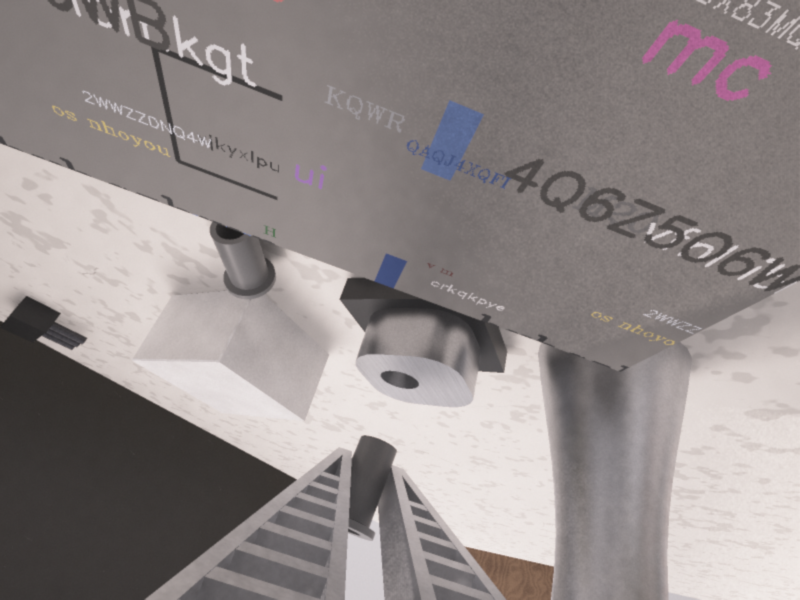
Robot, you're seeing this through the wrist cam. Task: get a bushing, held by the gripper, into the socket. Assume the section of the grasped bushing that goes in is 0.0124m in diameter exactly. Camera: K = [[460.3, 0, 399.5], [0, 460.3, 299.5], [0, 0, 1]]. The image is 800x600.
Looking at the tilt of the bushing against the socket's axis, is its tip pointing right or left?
Right
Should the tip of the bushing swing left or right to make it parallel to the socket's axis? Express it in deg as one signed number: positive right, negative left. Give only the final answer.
-6
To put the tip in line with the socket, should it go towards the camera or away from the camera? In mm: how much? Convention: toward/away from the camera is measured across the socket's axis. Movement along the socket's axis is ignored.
Towards, 6 mm
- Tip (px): (378, 444)
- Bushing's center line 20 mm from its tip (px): (353, 509)
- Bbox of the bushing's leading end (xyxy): [360, 435, 397, 453]
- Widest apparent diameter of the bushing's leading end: 39 px
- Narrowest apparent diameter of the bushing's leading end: 11 px
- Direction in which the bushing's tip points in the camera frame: [0.34, -0.78, 0.53]
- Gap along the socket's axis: 20 mm
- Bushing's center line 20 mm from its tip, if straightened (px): (360, 511)
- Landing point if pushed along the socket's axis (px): (394, 386)
